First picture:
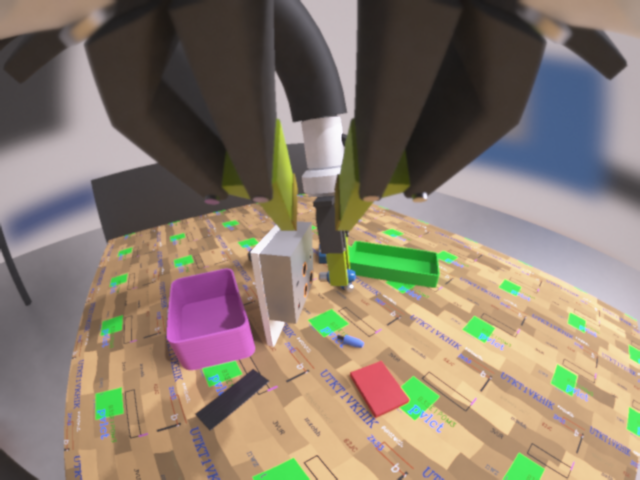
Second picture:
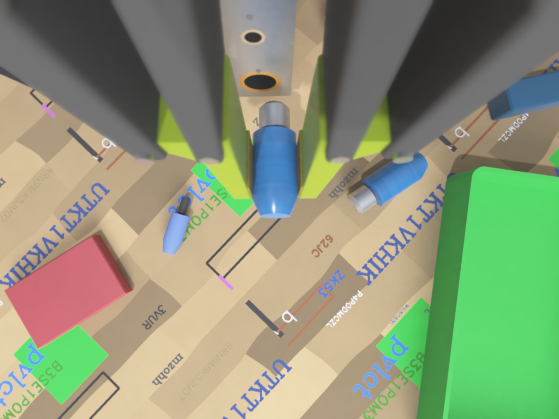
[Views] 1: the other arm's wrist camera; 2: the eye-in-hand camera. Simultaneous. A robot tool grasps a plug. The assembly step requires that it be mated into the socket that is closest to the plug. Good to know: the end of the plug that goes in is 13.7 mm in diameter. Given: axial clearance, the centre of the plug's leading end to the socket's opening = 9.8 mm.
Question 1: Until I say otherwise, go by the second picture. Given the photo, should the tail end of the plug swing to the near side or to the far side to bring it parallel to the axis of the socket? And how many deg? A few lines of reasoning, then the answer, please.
If it were straight, the plug would be seen about 68° from end-on
It's seen about 61° from end-on
Its tail end leans 68 - 61 = 7° to the near side, so its tip points to the far side
Answer: 7° to the far side

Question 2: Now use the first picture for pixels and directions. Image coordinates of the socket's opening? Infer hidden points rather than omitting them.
[311, 277]

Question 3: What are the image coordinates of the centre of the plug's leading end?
[319, 277]

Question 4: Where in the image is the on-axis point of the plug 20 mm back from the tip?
[333, 276]

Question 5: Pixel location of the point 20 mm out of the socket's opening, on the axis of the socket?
[325, 278]

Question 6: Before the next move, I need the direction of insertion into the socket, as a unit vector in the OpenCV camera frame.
[-0.98, -0.07, 0.18]

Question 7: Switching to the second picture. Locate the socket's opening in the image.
[260, 82]

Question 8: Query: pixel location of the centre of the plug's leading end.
[274, 106]

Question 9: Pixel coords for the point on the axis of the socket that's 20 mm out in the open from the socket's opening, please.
[260, 127]

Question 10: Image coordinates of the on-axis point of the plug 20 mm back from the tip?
[274, 149]

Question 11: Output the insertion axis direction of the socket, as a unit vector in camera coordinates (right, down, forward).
[-0.02, -1.00, 0.05]

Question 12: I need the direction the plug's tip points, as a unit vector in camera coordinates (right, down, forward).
[-0.01, -0.98, 0.18]

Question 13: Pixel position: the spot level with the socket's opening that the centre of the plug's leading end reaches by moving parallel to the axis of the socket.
[273, 84]

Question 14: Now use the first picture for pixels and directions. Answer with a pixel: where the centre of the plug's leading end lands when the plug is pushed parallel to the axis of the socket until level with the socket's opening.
[312, 276]

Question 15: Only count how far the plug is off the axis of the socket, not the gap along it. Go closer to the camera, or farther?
Closer.

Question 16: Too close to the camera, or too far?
Too far.
